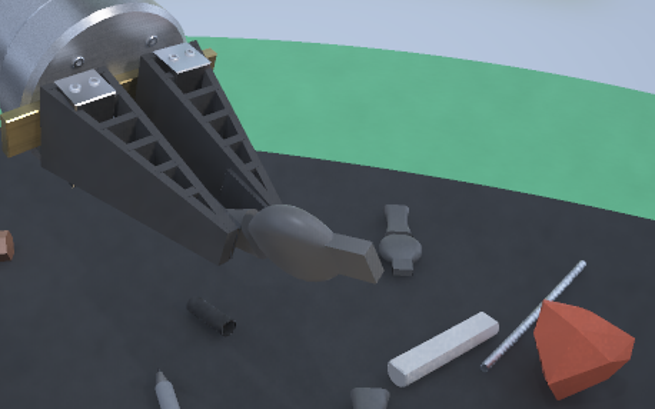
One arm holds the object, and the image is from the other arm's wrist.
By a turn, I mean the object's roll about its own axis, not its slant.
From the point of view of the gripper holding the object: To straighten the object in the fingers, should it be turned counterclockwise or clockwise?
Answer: counterclockwise
